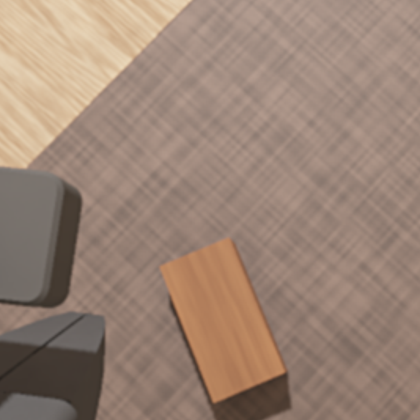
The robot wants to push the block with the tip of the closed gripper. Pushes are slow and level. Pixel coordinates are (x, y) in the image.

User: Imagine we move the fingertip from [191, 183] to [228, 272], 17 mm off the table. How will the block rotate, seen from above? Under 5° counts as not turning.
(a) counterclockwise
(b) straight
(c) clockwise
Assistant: c
